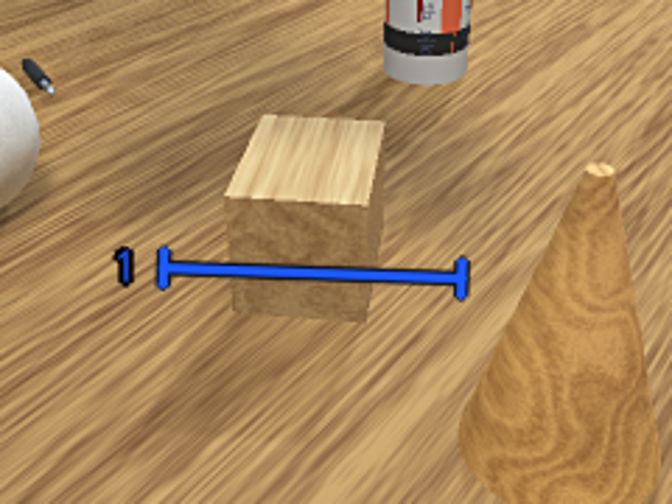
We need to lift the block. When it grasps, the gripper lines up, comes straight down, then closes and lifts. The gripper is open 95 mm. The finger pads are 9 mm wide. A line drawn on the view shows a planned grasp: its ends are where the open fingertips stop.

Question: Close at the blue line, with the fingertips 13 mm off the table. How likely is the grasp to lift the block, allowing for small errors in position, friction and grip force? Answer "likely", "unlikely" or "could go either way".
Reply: likely
